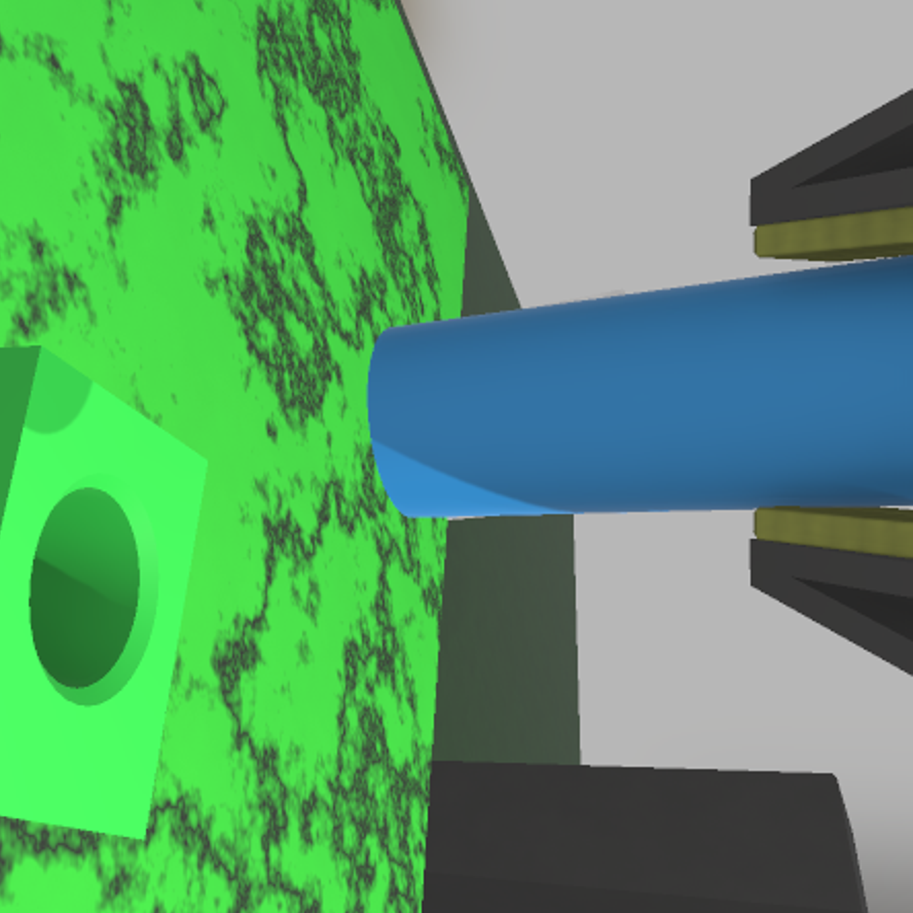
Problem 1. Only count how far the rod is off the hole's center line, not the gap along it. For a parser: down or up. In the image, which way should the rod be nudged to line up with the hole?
down

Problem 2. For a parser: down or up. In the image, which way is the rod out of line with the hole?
up

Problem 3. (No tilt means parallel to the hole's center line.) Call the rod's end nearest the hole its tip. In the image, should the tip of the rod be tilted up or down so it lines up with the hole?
up
